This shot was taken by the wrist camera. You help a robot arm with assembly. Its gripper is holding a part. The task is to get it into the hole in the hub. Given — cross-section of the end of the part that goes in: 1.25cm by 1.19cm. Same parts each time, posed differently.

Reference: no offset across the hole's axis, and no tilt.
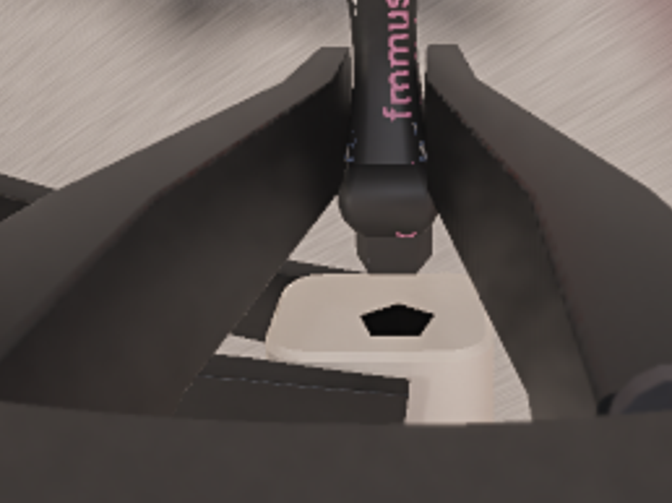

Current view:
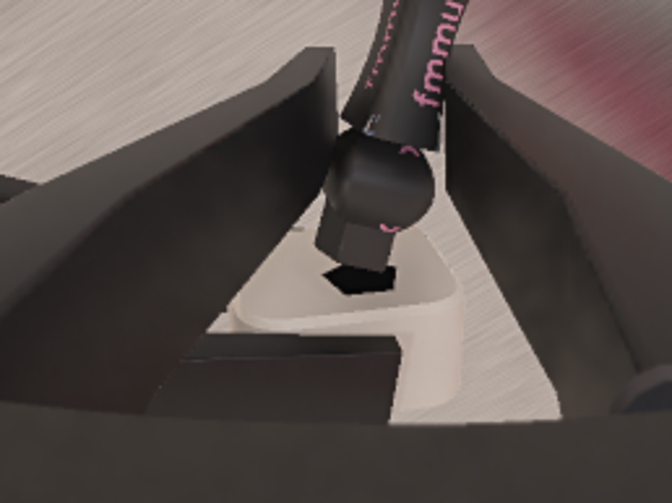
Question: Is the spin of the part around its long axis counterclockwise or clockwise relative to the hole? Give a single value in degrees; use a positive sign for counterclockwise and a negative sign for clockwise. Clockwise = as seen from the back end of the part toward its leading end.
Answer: -3

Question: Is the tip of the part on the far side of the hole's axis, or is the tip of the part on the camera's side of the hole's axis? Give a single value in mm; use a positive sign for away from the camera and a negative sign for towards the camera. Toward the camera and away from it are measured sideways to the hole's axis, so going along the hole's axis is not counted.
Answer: -4.7

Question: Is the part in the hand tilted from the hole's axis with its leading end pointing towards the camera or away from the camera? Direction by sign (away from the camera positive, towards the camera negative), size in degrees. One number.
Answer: -15
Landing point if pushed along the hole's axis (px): (353, 291)

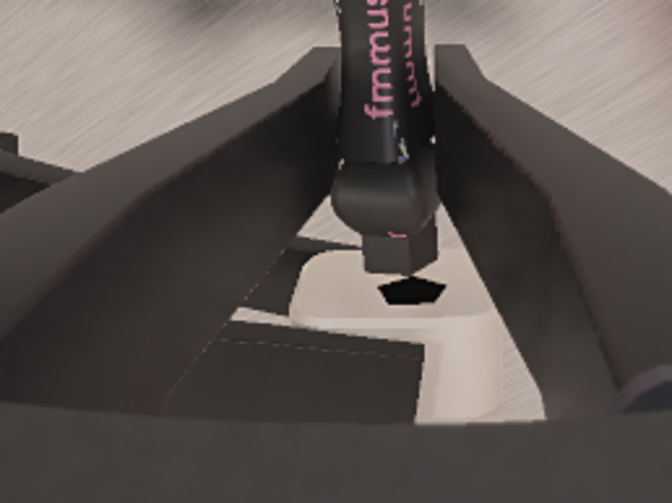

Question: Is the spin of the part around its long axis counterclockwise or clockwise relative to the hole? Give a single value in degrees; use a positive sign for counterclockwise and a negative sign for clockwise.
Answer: -16

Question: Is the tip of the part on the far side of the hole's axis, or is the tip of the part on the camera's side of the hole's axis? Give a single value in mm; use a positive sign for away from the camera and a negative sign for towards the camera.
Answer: -12.2

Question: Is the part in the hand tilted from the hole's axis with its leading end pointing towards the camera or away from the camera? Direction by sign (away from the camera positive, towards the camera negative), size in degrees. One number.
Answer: -1
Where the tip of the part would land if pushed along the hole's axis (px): (400, 322)

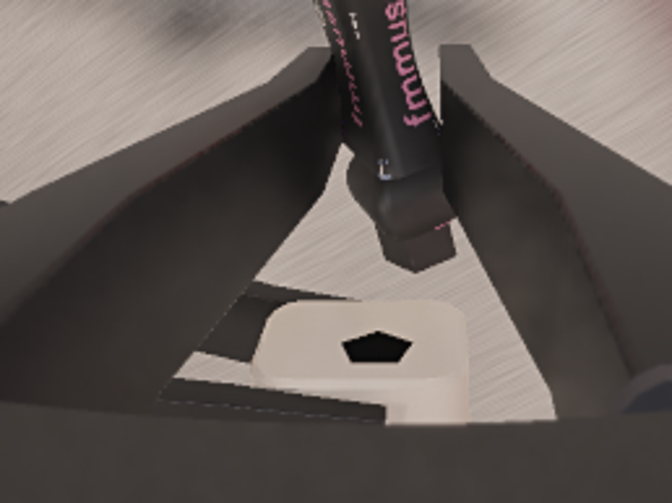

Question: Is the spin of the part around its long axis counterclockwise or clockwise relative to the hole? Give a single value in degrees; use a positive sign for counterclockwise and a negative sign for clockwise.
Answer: 23

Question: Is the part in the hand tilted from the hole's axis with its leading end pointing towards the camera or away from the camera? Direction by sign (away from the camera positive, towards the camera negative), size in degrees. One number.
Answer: 8
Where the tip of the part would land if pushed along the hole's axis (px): (426, 348)

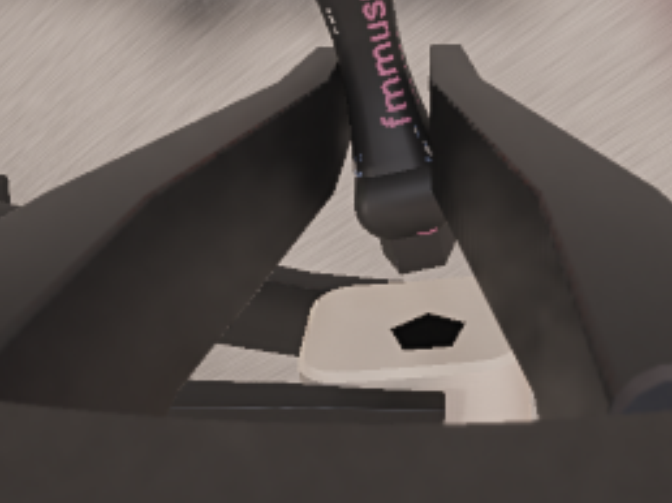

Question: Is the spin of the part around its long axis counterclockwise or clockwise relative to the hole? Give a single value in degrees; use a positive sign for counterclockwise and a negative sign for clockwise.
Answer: 3

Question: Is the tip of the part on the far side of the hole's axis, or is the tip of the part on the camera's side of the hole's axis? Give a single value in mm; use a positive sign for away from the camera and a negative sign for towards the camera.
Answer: 4.0

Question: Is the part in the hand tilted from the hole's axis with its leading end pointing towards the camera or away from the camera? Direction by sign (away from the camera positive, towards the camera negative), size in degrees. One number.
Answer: 3
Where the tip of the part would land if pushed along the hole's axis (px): (429, 320)

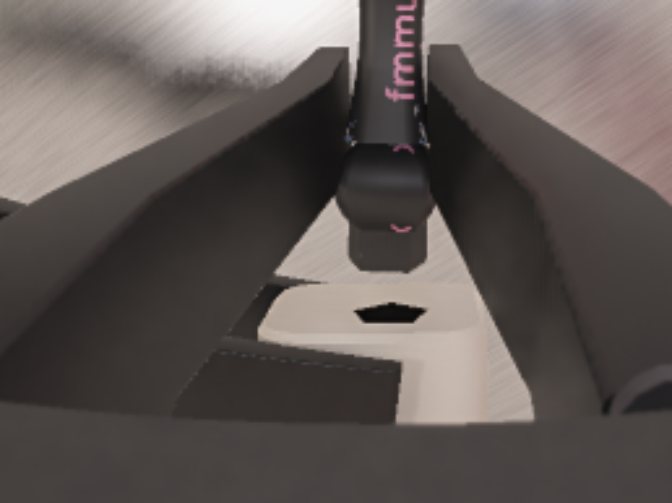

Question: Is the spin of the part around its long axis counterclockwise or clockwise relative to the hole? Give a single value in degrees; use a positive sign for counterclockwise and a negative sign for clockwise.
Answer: -1

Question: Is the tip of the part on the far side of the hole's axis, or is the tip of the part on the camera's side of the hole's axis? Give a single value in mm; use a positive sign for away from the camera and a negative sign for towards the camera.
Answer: -7.3

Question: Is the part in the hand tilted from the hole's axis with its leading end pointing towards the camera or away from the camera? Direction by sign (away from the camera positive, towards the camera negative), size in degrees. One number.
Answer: 0
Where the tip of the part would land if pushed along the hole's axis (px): (388, 326)

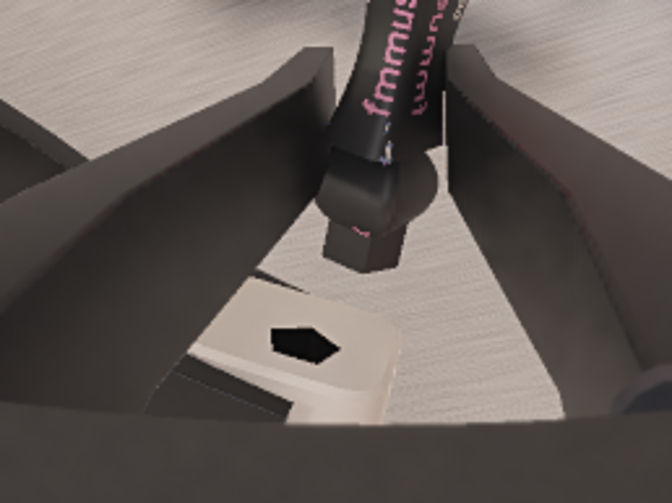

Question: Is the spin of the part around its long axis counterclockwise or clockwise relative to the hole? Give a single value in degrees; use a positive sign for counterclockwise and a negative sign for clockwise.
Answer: -19

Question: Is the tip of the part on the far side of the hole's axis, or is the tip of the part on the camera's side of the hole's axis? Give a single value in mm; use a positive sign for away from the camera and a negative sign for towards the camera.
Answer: -0.6

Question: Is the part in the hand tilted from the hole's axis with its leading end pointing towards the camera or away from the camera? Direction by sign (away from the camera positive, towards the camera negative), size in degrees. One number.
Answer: 0
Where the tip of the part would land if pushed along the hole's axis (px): (336, 353)

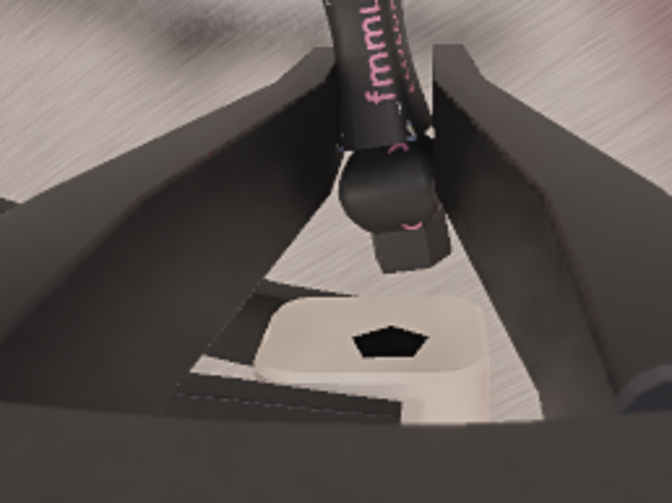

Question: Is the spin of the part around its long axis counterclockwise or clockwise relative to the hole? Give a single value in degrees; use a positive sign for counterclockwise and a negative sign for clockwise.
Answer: -7

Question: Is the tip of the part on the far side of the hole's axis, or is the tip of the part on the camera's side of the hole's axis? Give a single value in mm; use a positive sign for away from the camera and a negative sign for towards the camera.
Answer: 0.3

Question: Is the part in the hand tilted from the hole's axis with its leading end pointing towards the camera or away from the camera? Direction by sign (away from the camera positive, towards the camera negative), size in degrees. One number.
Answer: -7
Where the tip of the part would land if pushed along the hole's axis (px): (415, 340)
